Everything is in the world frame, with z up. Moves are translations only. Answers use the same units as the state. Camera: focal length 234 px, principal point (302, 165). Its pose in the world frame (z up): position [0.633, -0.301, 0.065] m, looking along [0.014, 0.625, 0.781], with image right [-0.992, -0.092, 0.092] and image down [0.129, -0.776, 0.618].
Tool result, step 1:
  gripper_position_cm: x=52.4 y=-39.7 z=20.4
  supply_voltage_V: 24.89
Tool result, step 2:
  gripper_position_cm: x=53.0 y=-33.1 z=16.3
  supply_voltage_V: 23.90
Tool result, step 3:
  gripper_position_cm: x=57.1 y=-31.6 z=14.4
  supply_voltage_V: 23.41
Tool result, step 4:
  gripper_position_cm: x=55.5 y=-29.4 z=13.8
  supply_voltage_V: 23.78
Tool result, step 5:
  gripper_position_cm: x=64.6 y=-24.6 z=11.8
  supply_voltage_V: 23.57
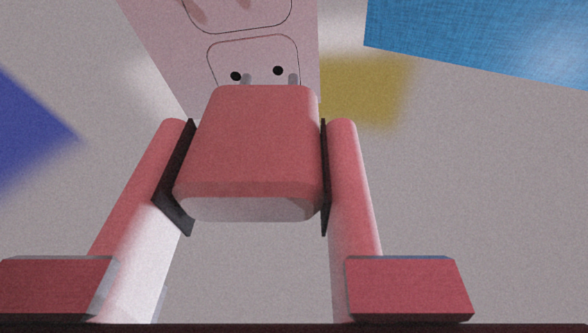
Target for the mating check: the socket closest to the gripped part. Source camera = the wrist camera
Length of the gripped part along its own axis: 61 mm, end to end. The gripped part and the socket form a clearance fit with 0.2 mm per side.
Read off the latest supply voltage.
23.57 V
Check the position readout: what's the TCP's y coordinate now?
-24.6
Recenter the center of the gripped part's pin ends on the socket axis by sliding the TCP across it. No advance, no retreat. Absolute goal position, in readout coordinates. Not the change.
x=65.3 y=-24.6 z=12.1
